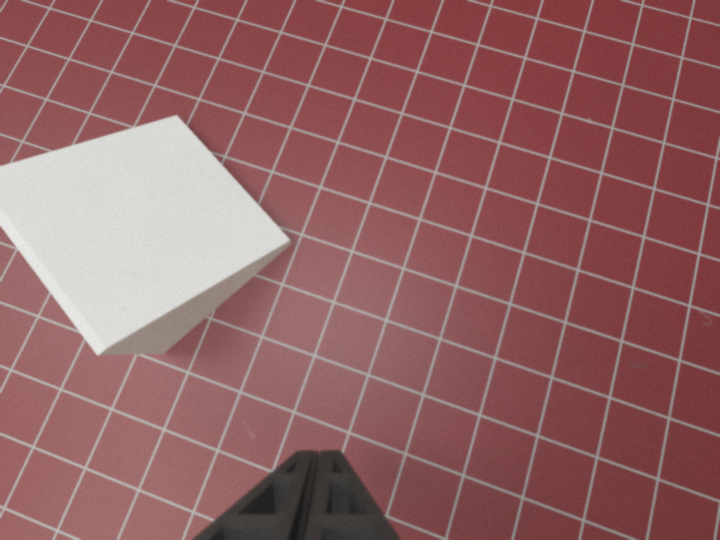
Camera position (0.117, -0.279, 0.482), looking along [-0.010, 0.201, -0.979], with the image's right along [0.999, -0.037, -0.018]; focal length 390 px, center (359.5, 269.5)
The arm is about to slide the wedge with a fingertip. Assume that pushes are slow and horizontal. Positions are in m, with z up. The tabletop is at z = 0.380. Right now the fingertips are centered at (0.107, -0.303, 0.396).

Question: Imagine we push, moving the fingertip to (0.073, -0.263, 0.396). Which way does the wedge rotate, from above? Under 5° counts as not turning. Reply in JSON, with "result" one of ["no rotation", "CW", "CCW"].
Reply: {"result": "no rotation"}

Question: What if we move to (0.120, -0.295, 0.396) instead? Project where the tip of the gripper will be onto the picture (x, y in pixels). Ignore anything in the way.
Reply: (383, 426)

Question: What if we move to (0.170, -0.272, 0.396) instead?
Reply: (607, 304)

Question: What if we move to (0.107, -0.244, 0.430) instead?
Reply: (286, 110)

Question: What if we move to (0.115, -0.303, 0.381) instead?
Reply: (360, 447)
